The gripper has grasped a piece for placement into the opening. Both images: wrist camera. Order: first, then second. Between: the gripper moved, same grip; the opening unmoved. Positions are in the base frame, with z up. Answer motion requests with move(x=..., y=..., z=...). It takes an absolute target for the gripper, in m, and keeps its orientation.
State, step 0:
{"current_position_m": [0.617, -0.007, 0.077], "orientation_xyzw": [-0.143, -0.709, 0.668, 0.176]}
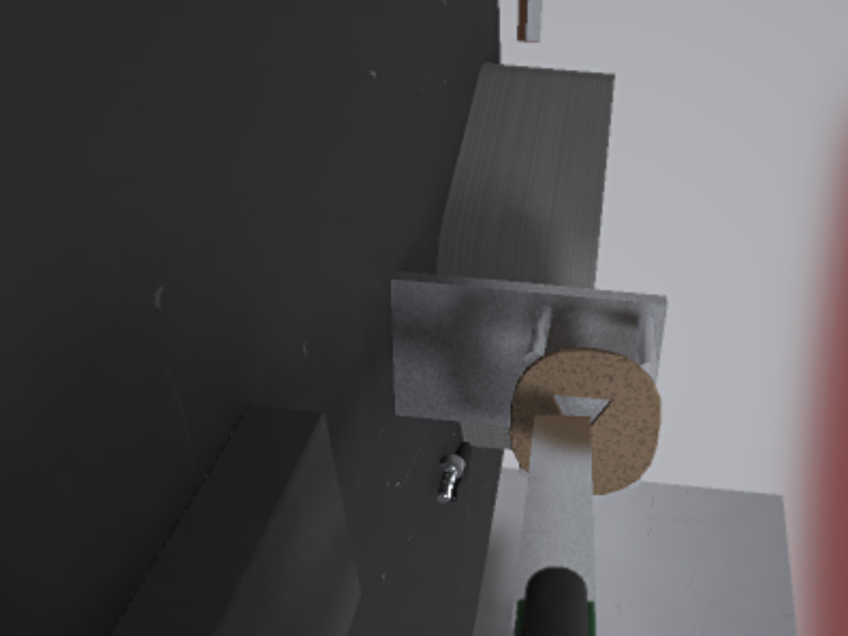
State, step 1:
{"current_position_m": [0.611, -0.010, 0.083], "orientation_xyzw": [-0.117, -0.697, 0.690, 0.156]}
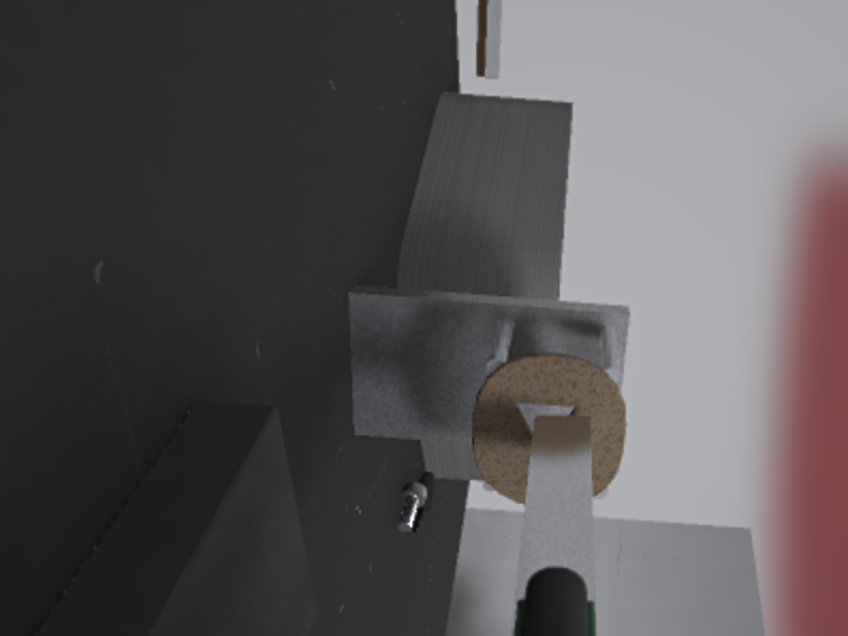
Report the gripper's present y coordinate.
-0.010 m
